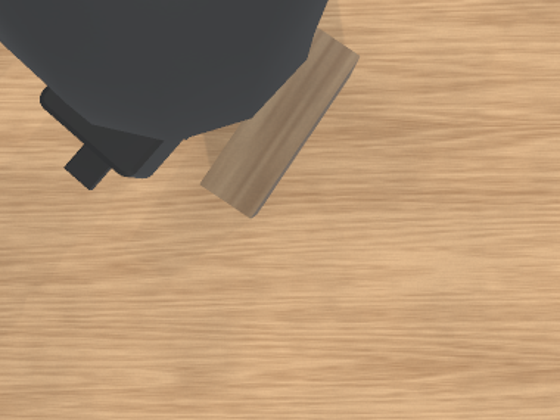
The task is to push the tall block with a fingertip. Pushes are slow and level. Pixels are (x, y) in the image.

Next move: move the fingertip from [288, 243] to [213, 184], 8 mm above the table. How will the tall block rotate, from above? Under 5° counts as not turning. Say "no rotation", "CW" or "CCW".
CW
